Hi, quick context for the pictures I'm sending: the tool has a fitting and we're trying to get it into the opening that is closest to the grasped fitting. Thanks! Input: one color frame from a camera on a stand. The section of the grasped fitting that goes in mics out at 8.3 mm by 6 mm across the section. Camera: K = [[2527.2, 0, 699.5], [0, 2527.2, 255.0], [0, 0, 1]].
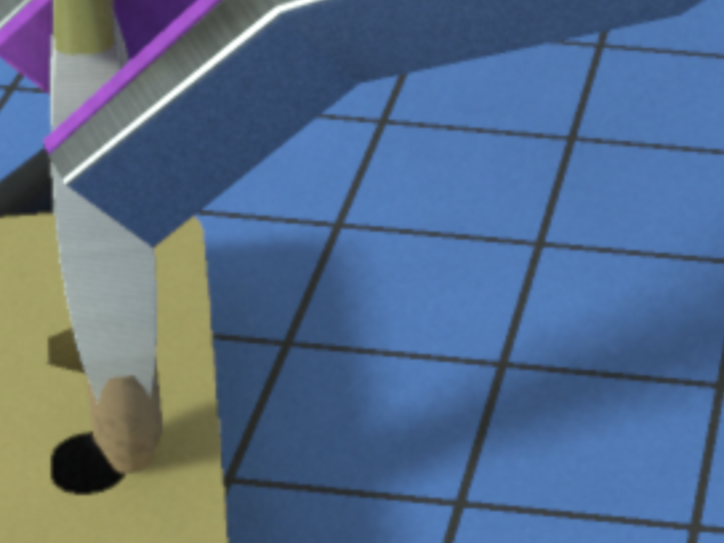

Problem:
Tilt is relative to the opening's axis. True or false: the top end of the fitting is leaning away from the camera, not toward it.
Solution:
True

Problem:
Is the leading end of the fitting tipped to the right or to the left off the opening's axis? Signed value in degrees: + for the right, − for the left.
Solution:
0

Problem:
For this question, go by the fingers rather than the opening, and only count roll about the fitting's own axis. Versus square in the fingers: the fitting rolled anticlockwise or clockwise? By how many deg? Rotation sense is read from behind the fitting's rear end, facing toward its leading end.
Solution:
Clockwise, 17°

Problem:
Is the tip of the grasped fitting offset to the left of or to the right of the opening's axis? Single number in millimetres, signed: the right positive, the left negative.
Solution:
3.7

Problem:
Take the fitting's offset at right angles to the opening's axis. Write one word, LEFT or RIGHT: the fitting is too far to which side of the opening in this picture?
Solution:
RIGHT

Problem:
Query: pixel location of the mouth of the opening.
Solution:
(89, 462)

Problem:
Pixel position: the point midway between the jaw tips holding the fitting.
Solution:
(61, 129)

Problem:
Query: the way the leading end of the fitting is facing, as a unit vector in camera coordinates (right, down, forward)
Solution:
[-0.03, 0.86, 0.51]

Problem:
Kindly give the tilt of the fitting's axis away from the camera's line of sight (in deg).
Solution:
55°

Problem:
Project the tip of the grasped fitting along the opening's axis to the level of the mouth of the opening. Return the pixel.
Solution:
(131, 461)
